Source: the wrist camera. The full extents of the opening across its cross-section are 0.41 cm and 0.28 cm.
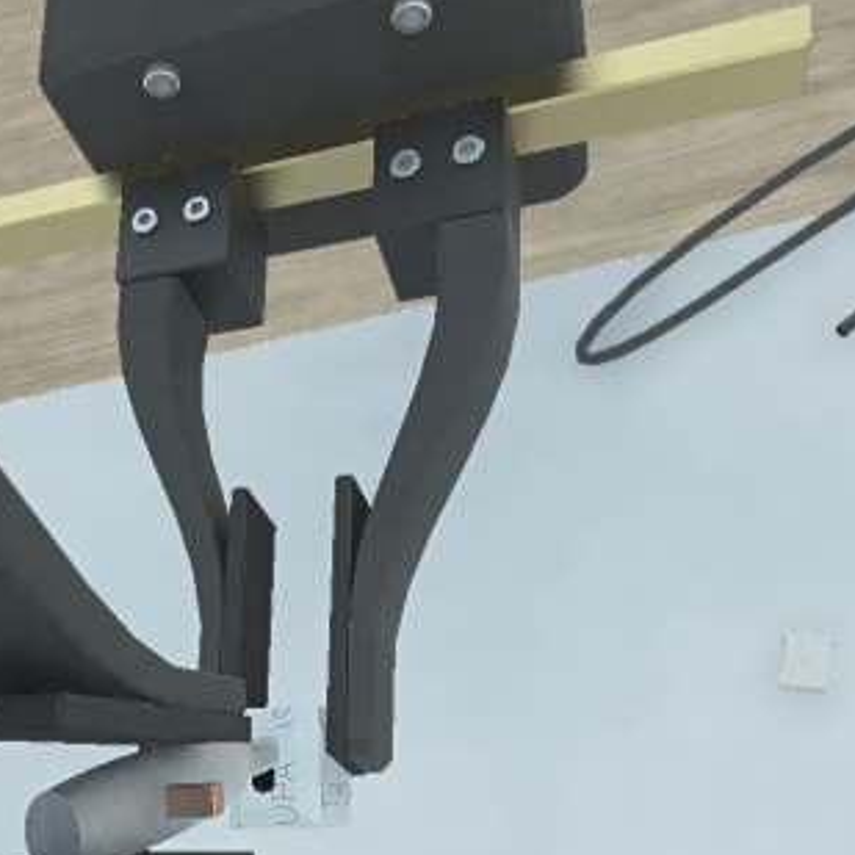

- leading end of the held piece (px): (269, 751)
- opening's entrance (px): (263, 776)
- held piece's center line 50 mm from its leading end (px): (77, 824)
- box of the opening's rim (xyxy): [252, 759, 274, 792]
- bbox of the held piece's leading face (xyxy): [258, 735, 279, 768]
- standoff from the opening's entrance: 7.3 mm
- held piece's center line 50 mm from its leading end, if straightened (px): (72, 742)
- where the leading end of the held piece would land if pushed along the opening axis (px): (287, 752)
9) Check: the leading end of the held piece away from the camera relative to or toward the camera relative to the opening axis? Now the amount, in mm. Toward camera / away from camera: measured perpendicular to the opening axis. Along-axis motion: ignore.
toward, 3.0 mm
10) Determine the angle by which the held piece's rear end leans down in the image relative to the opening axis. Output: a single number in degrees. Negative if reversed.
7
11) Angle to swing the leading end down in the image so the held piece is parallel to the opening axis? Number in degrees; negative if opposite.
7
